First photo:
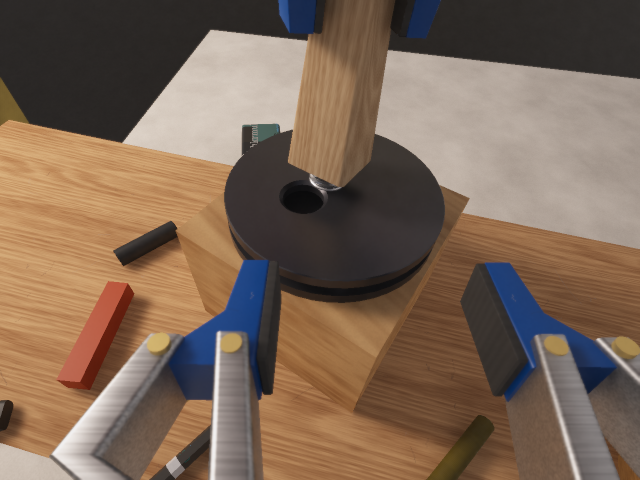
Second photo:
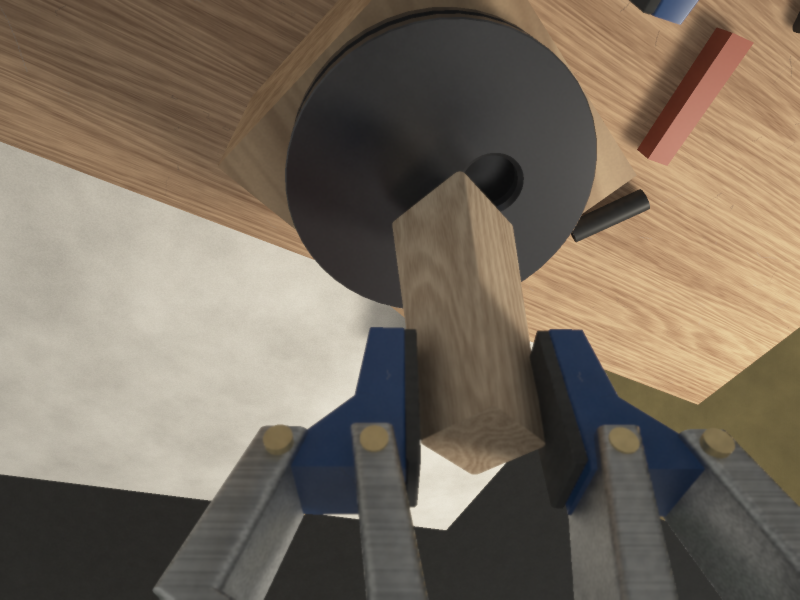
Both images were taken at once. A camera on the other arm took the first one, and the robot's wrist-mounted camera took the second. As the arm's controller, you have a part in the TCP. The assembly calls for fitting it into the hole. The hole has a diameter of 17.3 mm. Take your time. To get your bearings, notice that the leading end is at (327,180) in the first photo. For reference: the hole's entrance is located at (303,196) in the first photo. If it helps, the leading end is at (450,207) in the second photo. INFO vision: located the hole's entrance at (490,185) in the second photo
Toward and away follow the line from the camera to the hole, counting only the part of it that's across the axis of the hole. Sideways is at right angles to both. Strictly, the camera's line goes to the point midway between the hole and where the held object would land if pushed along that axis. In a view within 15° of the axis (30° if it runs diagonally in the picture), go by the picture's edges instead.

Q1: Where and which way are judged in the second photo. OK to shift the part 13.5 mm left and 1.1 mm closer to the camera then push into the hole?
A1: Not yet. That move goes the wrong way. Tilt the part's tail end 6° right, pivoting on its leading end. Shift the part 13.5 mm right and 1.1 mm closer to the camera. Then push it straight in.
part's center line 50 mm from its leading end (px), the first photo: (346,60)
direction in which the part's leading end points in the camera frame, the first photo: [-0.11, 0.69, 0.72]
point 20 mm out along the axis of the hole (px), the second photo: (506,218)
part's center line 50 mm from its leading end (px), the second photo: (466,324)
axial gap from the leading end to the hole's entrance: 0.8 mm
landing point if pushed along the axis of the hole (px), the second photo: (449,206)
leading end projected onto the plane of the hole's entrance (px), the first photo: (326,182)
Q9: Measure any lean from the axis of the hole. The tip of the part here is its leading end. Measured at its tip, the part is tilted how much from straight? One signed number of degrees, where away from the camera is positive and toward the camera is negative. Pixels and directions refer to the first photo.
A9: -5°
